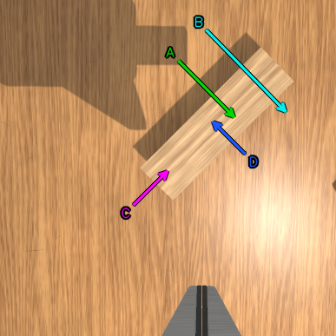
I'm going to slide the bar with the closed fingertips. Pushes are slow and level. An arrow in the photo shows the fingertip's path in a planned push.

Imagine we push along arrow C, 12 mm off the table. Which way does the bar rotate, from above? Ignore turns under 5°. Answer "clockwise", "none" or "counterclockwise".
none
